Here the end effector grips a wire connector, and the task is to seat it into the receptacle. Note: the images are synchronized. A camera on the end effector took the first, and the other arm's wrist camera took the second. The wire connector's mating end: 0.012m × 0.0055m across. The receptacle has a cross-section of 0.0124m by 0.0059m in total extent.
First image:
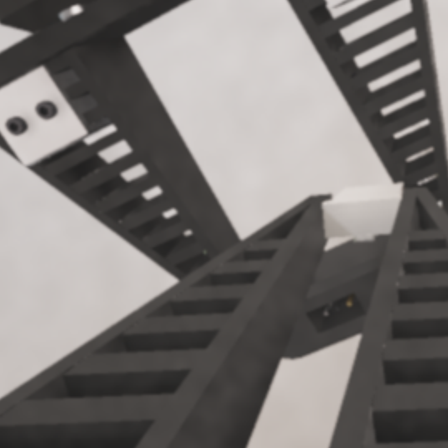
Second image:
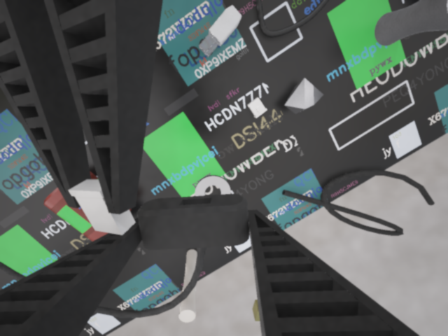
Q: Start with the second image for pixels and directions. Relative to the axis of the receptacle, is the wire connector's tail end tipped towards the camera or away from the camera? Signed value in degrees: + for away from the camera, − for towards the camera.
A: -8.8
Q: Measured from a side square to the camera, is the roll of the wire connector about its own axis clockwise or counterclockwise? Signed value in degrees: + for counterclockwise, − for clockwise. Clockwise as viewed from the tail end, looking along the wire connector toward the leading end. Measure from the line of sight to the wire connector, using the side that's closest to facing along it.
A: 28.9
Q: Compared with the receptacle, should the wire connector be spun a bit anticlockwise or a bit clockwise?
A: anticlockwise
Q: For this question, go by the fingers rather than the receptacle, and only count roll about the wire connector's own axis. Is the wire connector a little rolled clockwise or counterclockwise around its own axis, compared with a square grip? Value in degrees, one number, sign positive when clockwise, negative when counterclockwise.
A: -0.2
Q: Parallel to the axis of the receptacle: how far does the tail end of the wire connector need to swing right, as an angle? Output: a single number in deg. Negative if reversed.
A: 10.8
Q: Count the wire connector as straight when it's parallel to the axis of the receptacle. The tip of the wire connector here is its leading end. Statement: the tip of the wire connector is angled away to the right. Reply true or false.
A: true
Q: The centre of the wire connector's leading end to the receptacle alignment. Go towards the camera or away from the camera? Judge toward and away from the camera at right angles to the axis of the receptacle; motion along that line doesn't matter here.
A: away
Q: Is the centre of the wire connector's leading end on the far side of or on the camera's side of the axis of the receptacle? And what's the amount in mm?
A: camera's side, 11 mm
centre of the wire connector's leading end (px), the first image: (375, 198)
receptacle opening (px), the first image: (336, 313)
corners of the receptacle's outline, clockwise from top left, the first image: (305, 313), (354, 292), (366, 314), (318, 333)
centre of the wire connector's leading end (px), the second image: (115, 227)
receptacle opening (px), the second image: (195, 201)
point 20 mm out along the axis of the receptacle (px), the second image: (189, 152)
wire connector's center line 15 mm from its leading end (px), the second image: (93, 186)
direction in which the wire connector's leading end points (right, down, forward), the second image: [0.21, 0.88, 0.42]
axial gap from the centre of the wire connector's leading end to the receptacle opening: 2 mm
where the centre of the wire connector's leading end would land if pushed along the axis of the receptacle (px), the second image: (116, 231)
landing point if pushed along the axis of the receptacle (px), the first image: (376, 195)
